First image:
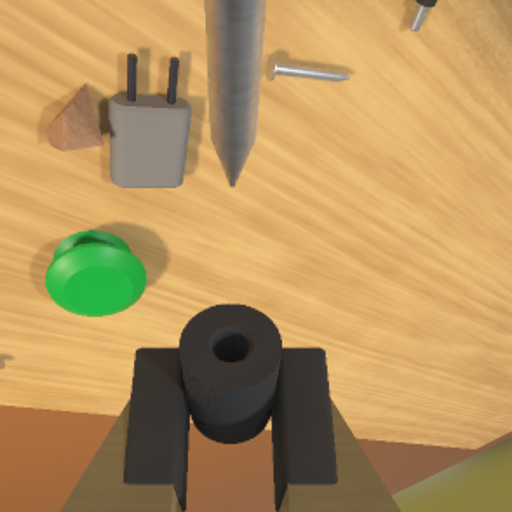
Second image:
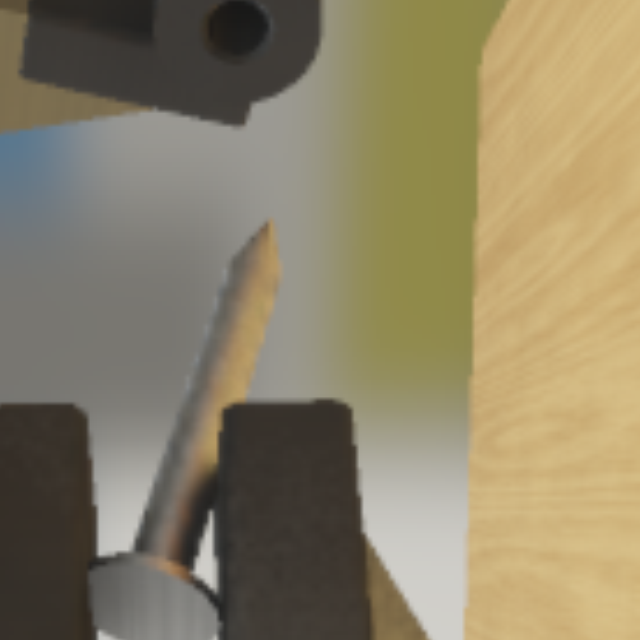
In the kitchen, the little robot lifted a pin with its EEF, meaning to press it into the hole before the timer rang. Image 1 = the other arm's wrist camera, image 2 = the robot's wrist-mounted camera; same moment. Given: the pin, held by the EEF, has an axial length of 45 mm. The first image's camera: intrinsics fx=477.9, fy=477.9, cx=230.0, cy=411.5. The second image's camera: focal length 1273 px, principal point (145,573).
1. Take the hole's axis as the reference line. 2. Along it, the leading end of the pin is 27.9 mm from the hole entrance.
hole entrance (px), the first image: (230,344)
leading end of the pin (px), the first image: (232,184)
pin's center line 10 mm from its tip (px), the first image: (233,112)
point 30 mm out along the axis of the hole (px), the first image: (231,192)
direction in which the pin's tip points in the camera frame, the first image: [-0.01, 0.27, 0.96]
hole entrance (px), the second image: (237,31)
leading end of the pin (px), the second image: (270,222)
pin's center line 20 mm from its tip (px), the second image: (222,372)
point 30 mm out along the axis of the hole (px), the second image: (228,227)
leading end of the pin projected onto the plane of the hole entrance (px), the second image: (274,41)
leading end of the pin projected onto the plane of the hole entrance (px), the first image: (231,325)
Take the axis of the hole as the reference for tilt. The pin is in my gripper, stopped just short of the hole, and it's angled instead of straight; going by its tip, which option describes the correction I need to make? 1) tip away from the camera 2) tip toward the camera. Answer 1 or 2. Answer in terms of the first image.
2
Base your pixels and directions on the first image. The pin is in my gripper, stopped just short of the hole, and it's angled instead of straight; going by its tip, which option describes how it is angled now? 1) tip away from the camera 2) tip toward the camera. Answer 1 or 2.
1
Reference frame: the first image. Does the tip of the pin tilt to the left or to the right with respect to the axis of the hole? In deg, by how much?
0 degrees
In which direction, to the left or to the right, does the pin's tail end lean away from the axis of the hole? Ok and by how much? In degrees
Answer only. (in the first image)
0 degrees
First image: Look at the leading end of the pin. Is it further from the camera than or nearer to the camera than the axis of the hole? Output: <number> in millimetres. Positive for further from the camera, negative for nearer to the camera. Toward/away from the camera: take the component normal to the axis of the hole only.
4
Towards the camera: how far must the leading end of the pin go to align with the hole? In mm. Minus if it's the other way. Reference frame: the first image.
4
